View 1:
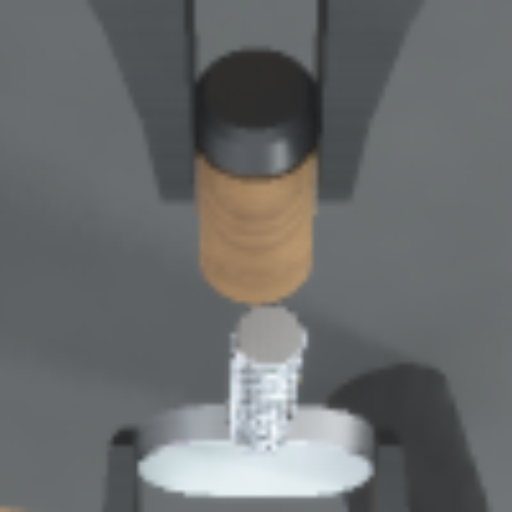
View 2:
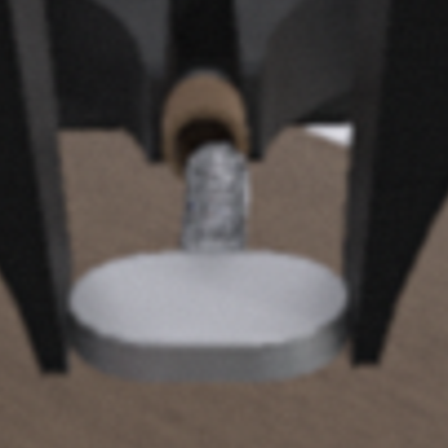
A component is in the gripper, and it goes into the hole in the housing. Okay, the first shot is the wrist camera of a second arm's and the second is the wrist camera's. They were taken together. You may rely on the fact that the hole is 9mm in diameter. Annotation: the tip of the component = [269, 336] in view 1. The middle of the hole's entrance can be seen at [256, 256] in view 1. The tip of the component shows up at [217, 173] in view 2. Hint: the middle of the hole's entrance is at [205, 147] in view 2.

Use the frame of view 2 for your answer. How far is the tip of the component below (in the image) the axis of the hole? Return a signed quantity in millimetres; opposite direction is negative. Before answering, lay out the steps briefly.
Tip at [217, 173], hole at [205, 147]
Gap along the axis ≈ 15.2 mm
Pushed straight in, it lands at [215, 145]
Its miss has a component of 1.4 px toward the top of the picture
Scale that way ≈ 7.11 px/mm
Offset = 1.4 / 7.11 = 0.2 mm
=> -0.2
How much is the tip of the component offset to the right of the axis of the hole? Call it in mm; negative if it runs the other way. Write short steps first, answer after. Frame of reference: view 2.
Tip at [217, 173], hole at [205, 147]
Gap along the axis ≈ 15.2 mm
Pushed straight in, it lands at [215, 145]
Its miss has a component of 10.8 px to the right
Scale that way ≈ 7.34 px/mm
Offset = 10.8 / 7.34 = 1.5 mm
=> 1.5
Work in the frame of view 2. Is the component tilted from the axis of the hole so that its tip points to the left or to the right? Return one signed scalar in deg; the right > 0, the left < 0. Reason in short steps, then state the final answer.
Tip at [217, 173]
30 mm back along its center line: [211, 279]
If it were straight, that would be at [220, 240]
The difference has a component of 10.1 px to the left
At about 8.97 px/mm, that's 10.1 / 8.97 = 1.1 mm
Its rear end leans asin(1.1 / 30) = 2° that way, so its tip points to the right
=> 2
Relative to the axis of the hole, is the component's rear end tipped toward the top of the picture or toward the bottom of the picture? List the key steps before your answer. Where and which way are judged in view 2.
Tip at [217, 173]
30 mm back along its center line: [211, 279]
If it were straight, that would be at [220, 240]
The difference has a component of 40.0 px toward the bottom of the picture
At about 8.48 px/mm, that's 40.0 / 8.48 = 4.7 mm
Its rear end leans asin(4.7 / 30) = 9° that way, so its tip points toward the top of the picture
=> down
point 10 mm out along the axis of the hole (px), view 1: [256, 309]
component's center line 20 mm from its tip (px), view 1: [261, 401]
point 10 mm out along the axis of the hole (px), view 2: [205, 165]
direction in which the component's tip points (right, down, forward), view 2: [-0.01, -0.48, 0.87]
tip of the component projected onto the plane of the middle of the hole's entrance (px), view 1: [270, 258]
